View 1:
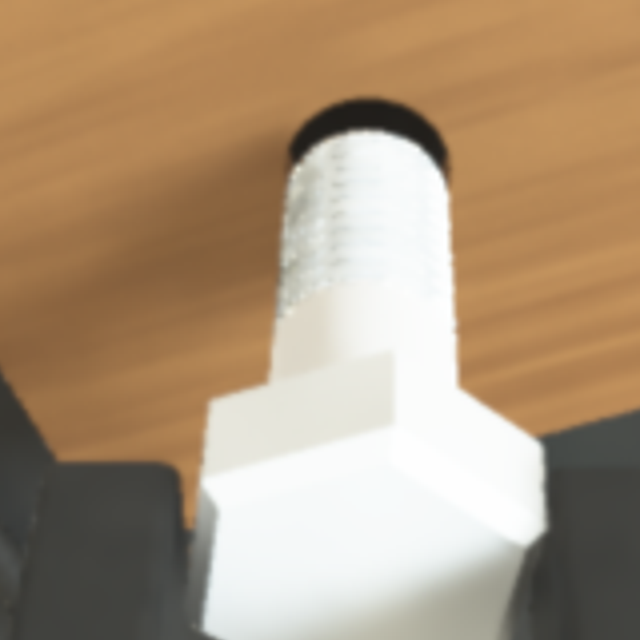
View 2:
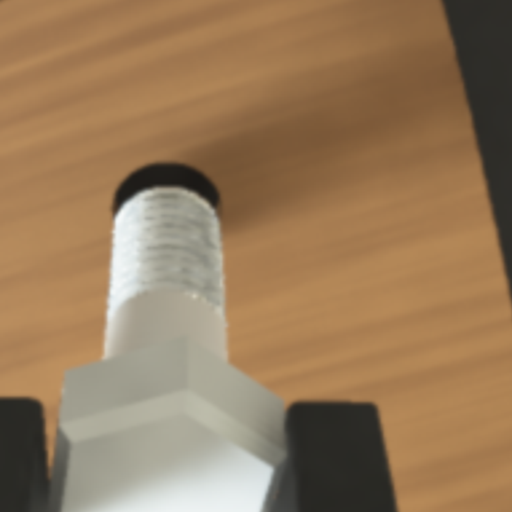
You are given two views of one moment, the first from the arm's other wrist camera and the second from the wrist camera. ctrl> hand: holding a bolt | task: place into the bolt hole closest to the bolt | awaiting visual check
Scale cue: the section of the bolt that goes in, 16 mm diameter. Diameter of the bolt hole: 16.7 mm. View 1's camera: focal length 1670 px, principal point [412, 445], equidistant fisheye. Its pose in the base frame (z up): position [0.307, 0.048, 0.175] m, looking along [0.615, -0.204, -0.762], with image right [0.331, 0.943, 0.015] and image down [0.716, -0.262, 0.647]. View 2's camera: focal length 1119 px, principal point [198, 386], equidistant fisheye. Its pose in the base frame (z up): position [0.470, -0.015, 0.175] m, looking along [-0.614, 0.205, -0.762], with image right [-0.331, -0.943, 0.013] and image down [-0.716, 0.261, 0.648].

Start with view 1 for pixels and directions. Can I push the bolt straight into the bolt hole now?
Yes. It's lined up and straight, so push it straight in.
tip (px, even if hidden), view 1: [366, 197]
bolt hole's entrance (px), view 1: [367, 169]
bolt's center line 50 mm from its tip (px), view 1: [360, 553]
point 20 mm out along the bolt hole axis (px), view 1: [366, 282]
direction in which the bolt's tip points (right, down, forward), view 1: [-0.01, -0.65, 0.76]
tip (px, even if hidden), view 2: [167, 231]
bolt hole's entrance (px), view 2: [167, 210]
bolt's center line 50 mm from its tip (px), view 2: [164, 472]
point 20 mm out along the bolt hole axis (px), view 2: [165, 286]
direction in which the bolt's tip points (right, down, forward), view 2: [-0.01, -0.65, 0.76]
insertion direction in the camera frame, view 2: [-0.01, -0.65, 0.76]
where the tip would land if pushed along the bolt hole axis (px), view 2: [167, 211]
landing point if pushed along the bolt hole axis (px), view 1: [366, 168]
